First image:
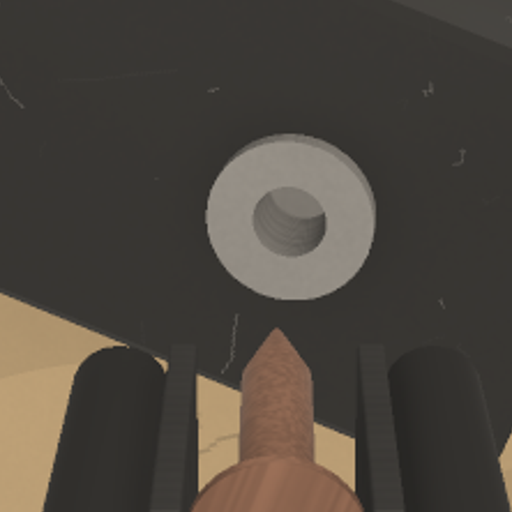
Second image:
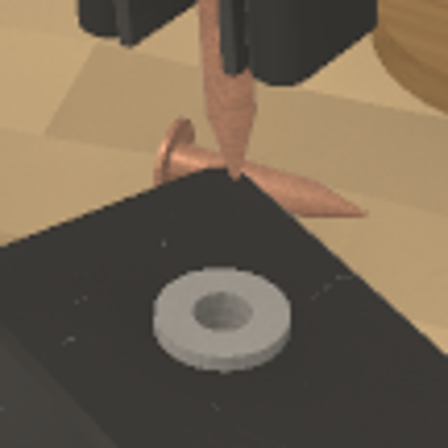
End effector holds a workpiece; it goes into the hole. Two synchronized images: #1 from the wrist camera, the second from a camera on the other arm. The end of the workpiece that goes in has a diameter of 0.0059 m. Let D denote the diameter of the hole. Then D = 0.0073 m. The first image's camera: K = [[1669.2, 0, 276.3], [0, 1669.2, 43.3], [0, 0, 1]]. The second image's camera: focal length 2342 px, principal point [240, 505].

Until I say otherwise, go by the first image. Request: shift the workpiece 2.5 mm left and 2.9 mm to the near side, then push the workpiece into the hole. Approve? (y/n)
No. Tilt the workpiece's rear end 9° left, pivoting on its leading end. Then make that move, and push it straight in.
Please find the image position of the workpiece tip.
[276, 333]
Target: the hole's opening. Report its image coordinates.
[289, 222]
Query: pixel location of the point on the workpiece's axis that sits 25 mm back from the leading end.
[276, 490]
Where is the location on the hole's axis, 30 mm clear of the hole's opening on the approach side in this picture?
[236, 356]
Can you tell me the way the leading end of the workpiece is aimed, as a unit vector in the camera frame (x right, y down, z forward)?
[0.00, -0.30, 0.95]
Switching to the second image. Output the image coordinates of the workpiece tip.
[235, 177]
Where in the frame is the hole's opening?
[222, 311]
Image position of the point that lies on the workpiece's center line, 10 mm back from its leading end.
[230, 102]
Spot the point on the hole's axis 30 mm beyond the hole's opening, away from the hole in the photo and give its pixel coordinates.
[232, 109]
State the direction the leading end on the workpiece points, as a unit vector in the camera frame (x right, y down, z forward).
[0.06, 0.78, 0.62]
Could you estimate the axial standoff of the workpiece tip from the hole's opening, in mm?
17.6 mm
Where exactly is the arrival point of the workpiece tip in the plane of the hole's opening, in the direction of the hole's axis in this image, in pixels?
[230, 292]
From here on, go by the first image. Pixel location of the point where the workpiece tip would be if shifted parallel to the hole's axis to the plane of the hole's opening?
[303, 256]
